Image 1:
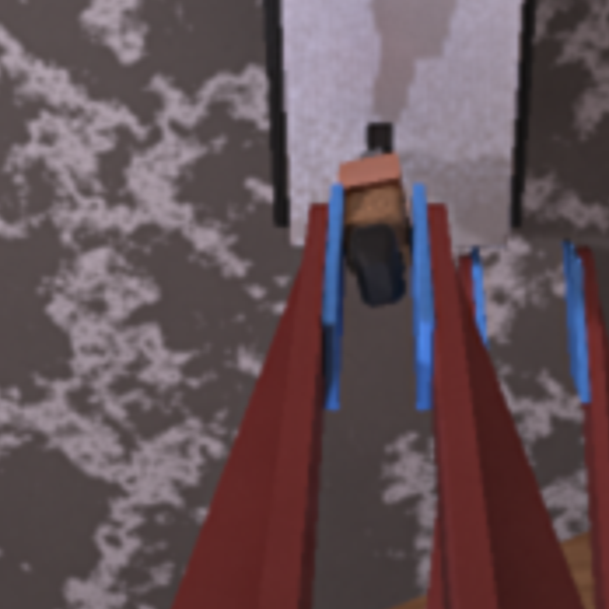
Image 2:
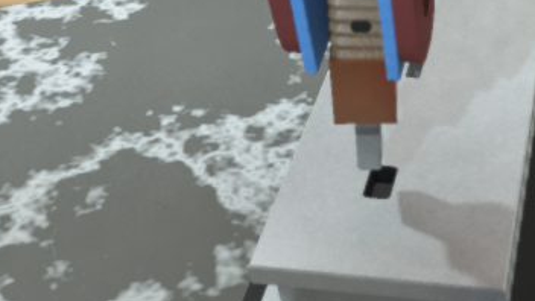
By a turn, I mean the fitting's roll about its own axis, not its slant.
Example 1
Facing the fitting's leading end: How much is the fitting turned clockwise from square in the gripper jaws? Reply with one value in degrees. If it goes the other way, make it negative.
11
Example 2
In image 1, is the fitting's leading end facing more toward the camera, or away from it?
away
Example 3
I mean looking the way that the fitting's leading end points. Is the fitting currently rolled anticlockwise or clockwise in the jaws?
anticlockwise
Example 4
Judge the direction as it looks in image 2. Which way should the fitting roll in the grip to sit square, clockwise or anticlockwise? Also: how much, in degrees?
clockwise, 11°
